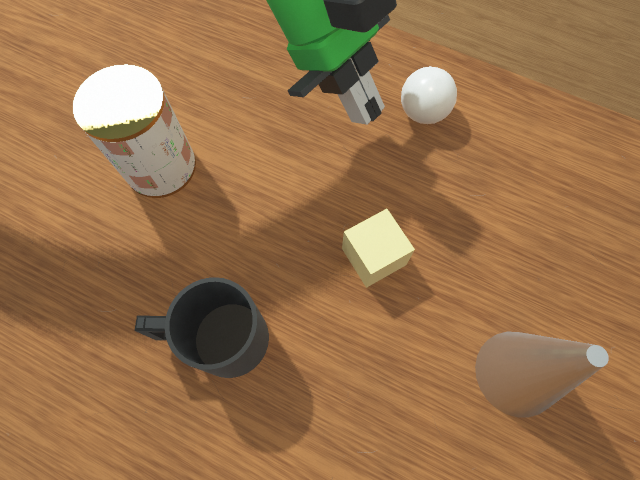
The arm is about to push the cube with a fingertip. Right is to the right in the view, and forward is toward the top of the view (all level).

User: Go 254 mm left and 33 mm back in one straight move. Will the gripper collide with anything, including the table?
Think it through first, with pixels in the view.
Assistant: Path of the gripper's tip: [368, 116] to [98, 146]
Height above the table: 53 mm to 53 mm
After 104 mm, the body of the gripper hits the can at [165, 104].
Answer: Yes
